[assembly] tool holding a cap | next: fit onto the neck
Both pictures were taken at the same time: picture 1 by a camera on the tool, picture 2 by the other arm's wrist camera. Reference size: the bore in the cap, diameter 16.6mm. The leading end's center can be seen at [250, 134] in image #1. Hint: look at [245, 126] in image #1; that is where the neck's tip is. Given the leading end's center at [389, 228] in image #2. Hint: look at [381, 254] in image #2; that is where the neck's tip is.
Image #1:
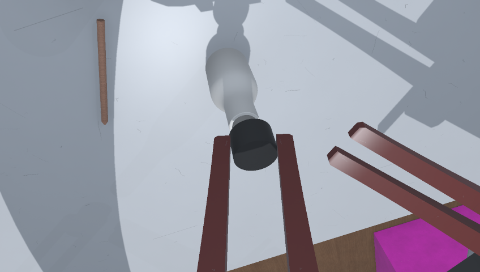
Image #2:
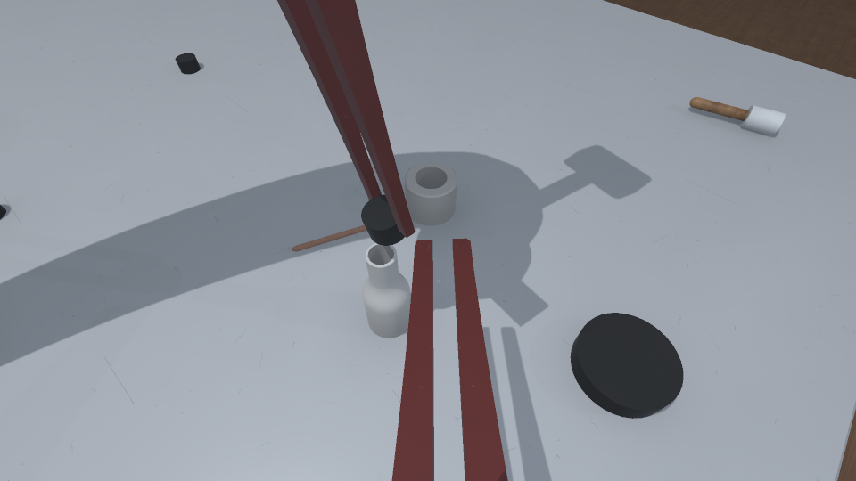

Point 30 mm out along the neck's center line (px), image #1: [257, 164]
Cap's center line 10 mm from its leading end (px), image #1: [254, 150]
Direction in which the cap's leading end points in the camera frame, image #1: [-0.17, -0.71, 0.68]
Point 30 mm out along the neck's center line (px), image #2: [375, 213]
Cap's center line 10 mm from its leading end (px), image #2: [384, 216]
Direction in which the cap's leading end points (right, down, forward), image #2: [0.15, 0.53, 0.84]
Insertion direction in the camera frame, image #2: [-0.01, 0.62, 0.78]
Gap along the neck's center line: 1.6 cm
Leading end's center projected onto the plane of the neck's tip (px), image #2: [391, 248]
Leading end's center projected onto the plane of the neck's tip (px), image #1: [244, 115]
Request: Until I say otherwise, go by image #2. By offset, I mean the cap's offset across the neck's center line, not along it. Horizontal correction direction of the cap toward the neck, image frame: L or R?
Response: L
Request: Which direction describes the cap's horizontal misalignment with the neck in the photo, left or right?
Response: Right
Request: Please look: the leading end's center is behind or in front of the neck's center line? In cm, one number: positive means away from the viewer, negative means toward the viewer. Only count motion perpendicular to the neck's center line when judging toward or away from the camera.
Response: 0.3
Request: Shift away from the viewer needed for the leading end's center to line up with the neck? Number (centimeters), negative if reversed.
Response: -0.3
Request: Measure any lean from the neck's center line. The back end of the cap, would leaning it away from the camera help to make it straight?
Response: Yes
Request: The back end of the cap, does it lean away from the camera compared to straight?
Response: No
